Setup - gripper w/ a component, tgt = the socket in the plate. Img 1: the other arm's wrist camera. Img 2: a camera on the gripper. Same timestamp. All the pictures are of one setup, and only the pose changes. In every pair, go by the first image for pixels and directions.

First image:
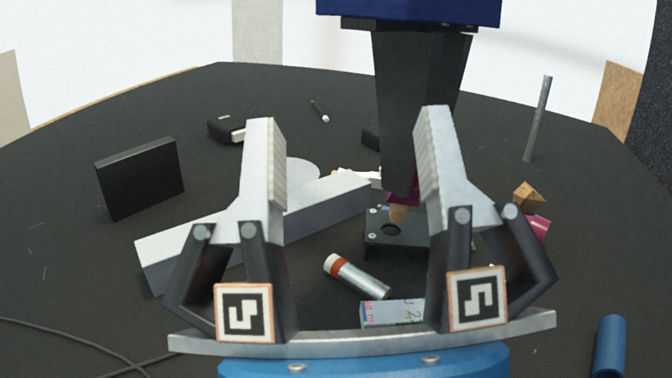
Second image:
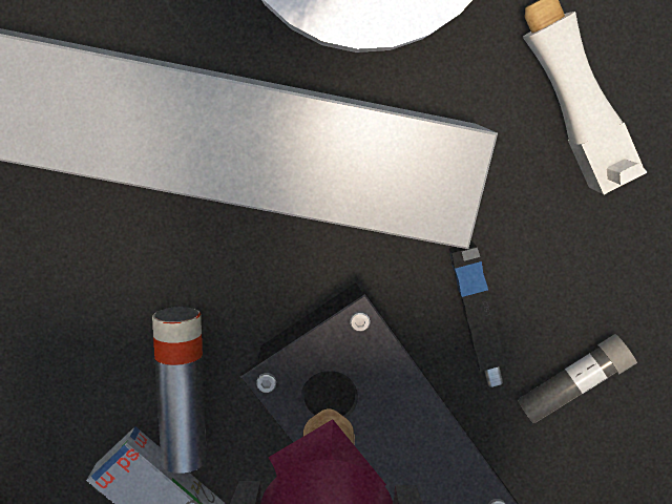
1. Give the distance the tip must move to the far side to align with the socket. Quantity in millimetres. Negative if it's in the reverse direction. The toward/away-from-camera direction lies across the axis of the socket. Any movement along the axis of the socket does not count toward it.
1.2
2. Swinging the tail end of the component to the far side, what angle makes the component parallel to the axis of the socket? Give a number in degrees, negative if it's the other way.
3
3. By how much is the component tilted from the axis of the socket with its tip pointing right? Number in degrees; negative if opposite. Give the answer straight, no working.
-5
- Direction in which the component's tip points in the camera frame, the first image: [-0.11, 0.82, 0.57]

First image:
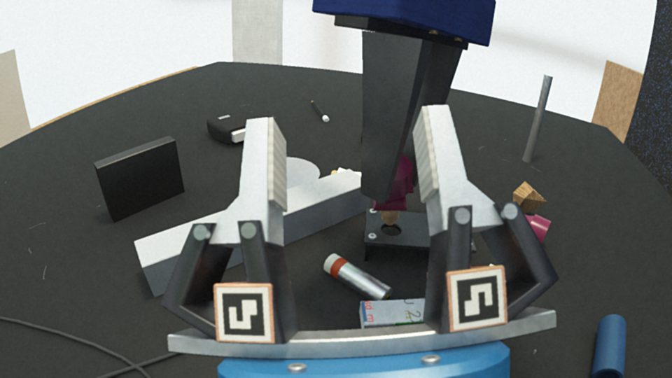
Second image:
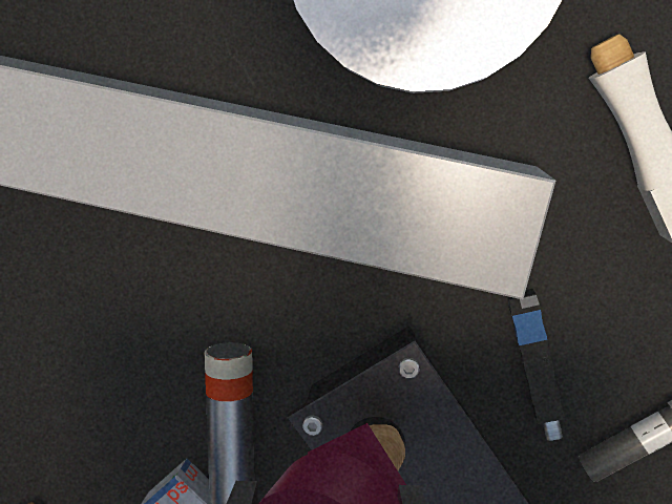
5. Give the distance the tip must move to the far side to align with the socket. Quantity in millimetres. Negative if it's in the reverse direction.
-4.9
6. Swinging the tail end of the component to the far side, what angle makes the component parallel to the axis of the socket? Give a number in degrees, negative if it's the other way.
13
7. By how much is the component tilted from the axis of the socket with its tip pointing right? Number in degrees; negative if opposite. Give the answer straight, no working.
7
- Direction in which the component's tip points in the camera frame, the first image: [0.12, 0.74, 0.66]

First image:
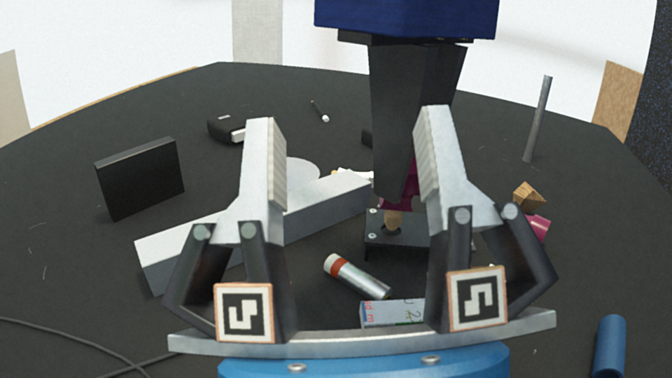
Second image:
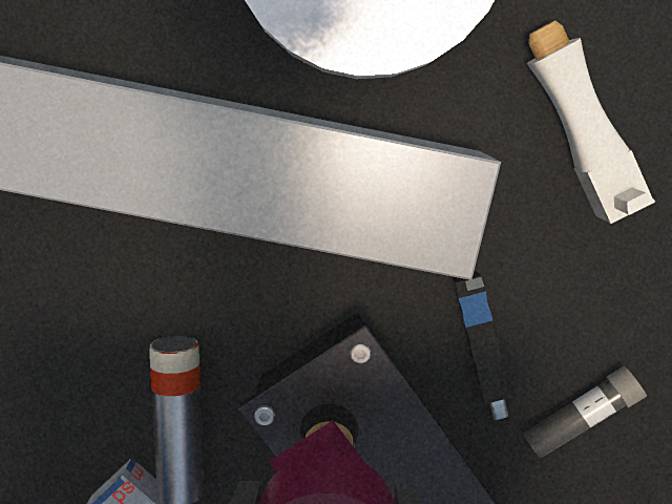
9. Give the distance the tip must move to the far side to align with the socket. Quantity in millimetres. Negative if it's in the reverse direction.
0.0
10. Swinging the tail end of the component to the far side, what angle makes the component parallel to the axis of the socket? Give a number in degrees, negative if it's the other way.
0
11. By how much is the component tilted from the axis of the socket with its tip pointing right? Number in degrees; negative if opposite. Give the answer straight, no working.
0
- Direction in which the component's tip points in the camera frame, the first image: [-0.05, 0.86, 0.51]

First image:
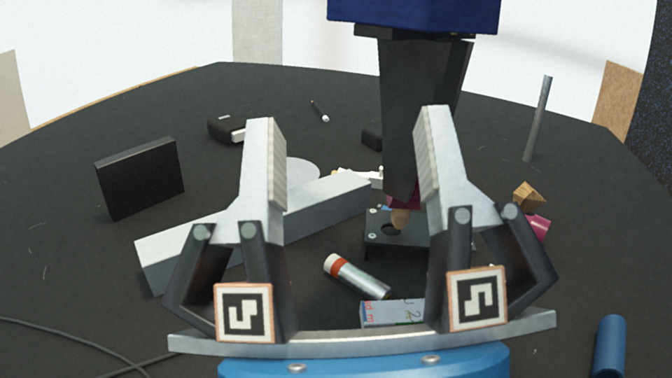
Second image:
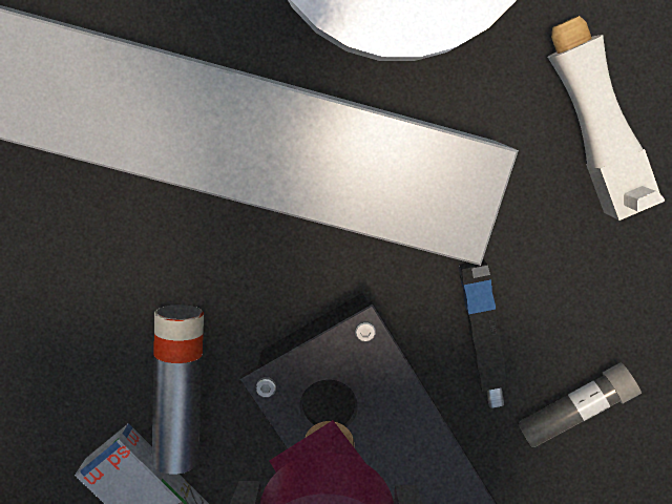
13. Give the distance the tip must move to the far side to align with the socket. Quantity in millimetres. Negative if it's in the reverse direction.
1.9
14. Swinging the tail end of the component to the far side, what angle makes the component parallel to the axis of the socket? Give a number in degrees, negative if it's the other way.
0
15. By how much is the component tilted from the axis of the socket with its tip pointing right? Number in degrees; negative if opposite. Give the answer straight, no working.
0
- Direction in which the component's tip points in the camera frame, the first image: [-0.05, 0.86, 0.51]

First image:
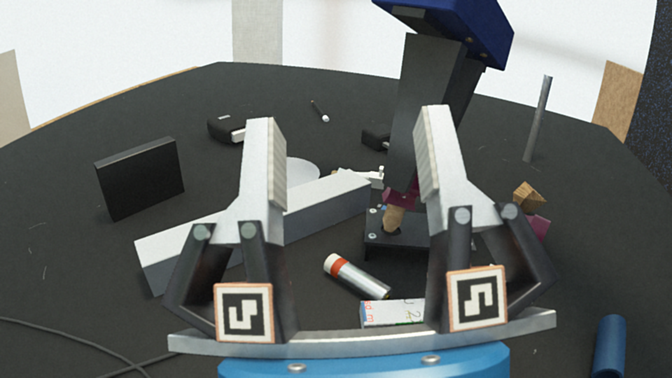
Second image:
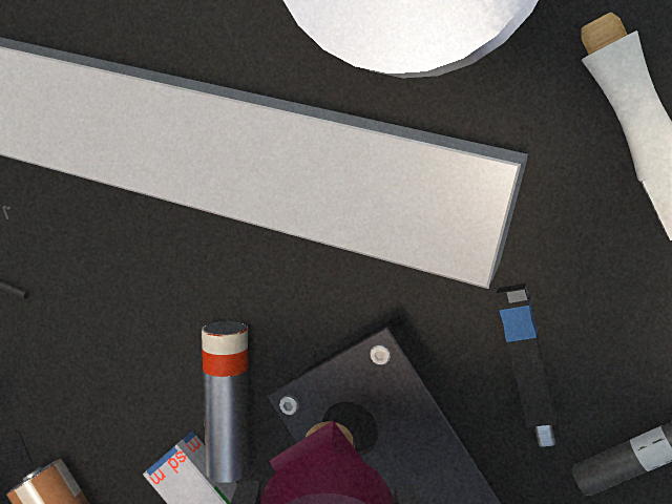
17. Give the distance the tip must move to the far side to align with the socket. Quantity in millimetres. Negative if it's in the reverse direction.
5.0
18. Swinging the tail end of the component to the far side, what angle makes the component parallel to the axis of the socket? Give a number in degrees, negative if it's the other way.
-16
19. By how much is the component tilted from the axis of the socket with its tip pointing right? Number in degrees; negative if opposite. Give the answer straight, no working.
-9
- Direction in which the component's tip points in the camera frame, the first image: [-0.26, 0.92, 0.29]
